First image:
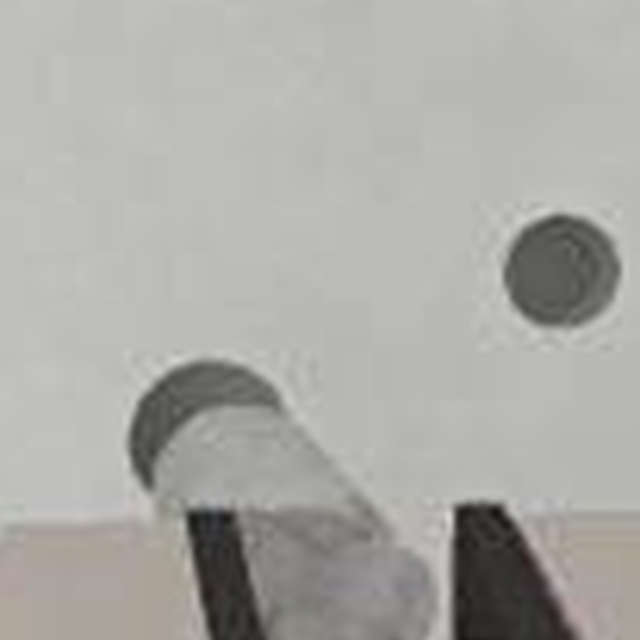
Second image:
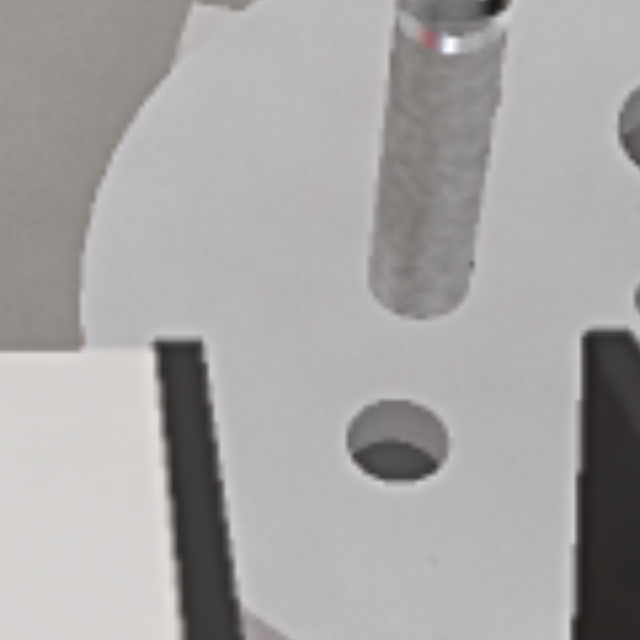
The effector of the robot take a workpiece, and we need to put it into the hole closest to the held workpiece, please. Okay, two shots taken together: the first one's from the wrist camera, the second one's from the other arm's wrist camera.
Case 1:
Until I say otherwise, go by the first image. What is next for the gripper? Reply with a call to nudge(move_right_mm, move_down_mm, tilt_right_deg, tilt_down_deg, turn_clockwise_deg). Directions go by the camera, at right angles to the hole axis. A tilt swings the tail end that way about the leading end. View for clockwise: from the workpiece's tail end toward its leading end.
nudge(0.0, 0.0, 0, 0, 0)
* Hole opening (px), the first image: (211, 442)
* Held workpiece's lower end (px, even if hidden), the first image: (239, 489)
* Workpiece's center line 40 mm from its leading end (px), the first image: (307, 603)
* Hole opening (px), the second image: (398, 440)
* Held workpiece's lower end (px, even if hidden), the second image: (417, 285)
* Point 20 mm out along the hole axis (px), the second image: (413, 319)
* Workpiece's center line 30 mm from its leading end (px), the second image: (445, 67)
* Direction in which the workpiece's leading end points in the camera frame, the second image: [0.01, 0.59, 0.81]
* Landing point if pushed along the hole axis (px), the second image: (398, 440)
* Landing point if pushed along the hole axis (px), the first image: (211, 442)
